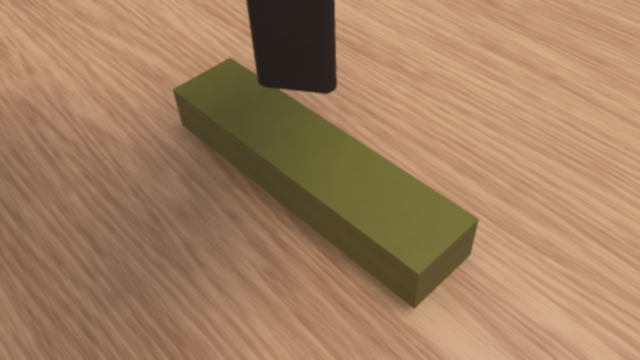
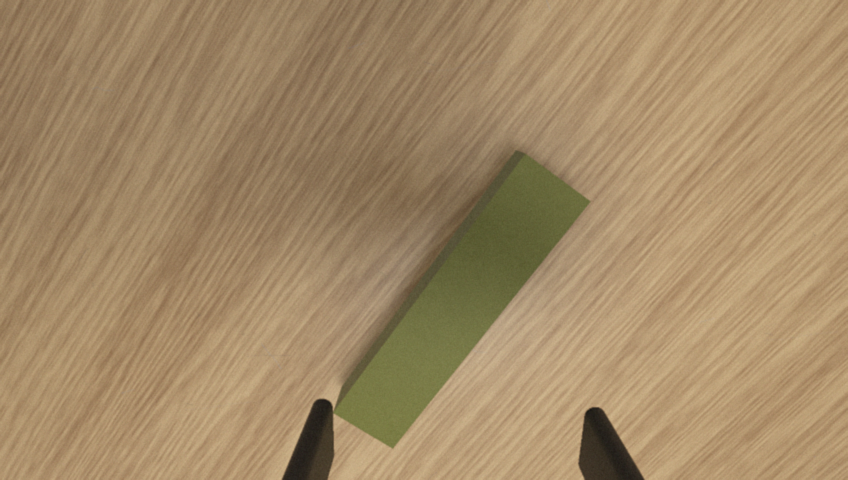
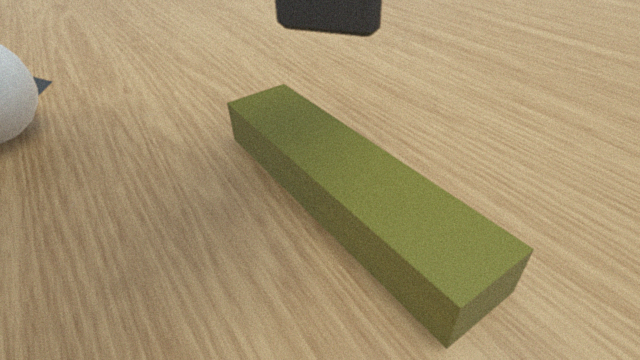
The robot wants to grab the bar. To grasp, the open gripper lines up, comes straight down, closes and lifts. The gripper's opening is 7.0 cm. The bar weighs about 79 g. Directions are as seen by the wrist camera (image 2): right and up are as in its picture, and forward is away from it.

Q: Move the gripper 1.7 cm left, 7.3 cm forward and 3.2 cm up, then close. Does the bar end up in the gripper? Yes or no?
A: No

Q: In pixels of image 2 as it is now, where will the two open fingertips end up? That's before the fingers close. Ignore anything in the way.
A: [328, 288] and [485, 293]

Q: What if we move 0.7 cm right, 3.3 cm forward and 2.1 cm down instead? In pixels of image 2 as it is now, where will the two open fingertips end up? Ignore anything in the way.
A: [371, 450] and [567, 456]
